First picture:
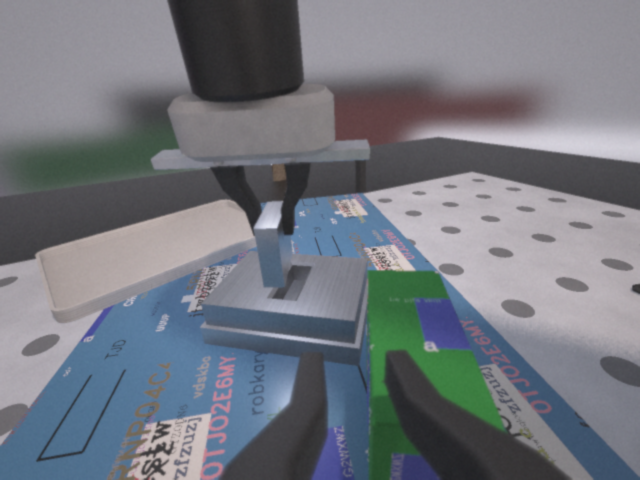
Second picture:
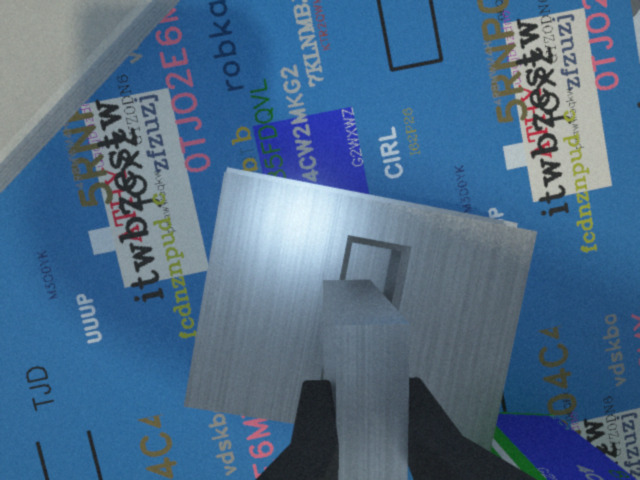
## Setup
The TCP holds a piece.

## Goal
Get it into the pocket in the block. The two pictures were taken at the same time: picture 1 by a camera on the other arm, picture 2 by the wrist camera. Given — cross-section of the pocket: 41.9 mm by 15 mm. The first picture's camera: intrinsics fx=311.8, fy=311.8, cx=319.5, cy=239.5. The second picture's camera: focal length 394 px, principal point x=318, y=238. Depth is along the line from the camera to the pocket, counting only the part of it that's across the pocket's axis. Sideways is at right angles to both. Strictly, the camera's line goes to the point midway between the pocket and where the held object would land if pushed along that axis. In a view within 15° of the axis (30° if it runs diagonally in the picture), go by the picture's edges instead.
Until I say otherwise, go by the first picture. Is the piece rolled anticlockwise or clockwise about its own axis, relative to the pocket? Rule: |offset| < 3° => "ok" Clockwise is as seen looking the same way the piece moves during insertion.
Anticlockwise
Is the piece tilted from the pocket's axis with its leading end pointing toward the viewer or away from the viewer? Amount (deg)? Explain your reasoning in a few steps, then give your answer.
If it were straight, the piece would be seen about 60° from end-on
It's seen about 58° from end-on
Its back end leans 60 - 58 = 2° toward the viewer, so its leading end points away from the viewer
=> Away, 2°
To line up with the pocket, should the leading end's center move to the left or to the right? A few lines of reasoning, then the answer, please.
Leading end at x=279, y=268, pocket at x=293, y=278
Gap along the axis ≈ 11.6 mm
Pushed straight in, it lands at x=281, y=284
Its miss has a component of 12.3 px to the left
Scale that way ≈ 1.55 px/mm
Offset = 12.3 / 1.55 = 7.9 mm
=> Right
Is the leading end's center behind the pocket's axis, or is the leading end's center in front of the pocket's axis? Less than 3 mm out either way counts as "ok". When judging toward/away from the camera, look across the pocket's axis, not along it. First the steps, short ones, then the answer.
The first picture: leading end at x=279, y=268, pocket at x=293, y=278
The second picture: leading end at x=346, y=353, pocket at x=364, y=318
Let g be the gap along the axis, d the offset away from the first picture's camera, and s the offset to the right in the first picture
s ≈ -7.9 mm
In the first picture it looks 7.2 mm out along the axis: 0.85 g + 0.53 d + 0.01 s = 7.2
In the second picture it looks 5.0 mm out along the axis: 0.3 g - 0.89 d + 0.34 s = 5.0
Solving: g = 11.5 mm, d = -4.8 mm
=> In front
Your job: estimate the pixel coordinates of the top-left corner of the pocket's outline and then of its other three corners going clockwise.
x=292, y=262, x=312, y=263, x=294, y=298, x=270, y=296
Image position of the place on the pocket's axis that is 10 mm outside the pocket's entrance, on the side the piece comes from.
x=291, y=265
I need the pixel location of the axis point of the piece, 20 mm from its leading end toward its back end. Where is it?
x=275, y=240
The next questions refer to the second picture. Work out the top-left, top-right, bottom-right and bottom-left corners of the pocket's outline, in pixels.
x=353, y=242, x=403, y=252, x=376, y=391, x=326, y=383
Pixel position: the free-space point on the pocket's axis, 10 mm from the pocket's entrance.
x=371, y=327
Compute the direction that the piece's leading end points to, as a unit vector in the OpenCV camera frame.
[-0.05, -0.09, 0.99]
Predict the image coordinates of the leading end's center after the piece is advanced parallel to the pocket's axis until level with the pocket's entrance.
x=341, y=339
